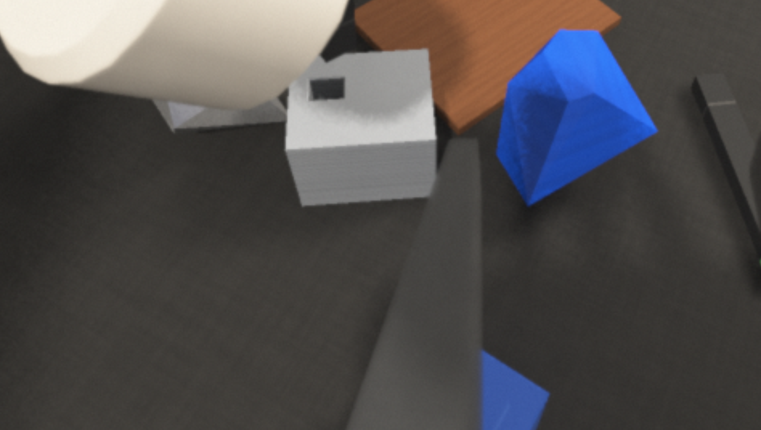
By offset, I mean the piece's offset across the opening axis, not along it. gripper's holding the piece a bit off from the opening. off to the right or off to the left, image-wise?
to the right

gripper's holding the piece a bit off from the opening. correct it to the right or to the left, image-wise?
to the left

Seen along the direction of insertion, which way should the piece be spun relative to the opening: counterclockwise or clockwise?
It should be spun clockwise.

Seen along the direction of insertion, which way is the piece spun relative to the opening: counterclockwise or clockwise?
It's spun counterclockwise.

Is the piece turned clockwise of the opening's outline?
No.
